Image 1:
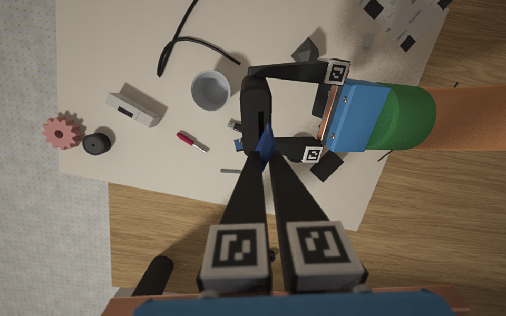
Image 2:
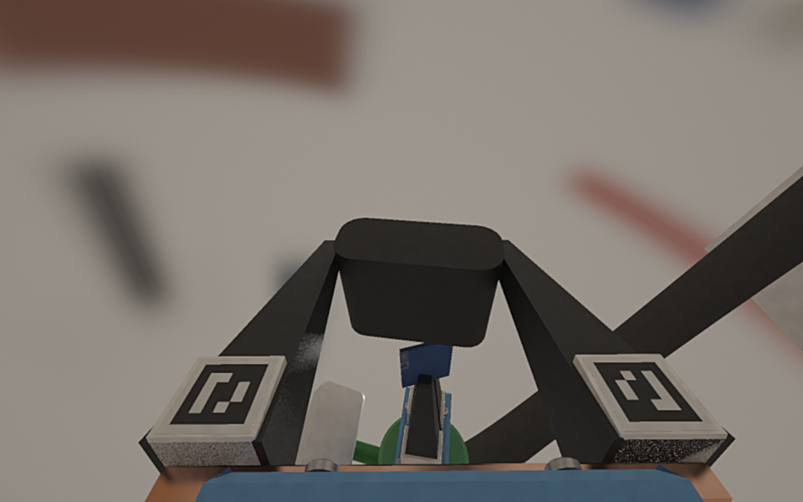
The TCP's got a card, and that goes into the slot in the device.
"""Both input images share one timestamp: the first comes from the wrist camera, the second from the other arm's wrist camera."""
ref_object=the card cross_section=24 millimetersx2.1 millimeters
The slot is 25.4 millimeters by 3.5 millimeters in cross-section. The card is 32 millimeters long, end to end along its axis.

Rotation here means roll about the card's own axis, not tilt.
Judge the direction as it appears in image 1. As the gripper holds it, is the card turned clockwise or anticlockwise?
Clockwise

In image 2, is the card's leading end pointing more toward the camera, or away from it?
Toward

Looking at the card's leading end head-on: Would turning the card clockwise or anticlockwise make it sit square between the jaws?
Clockwise
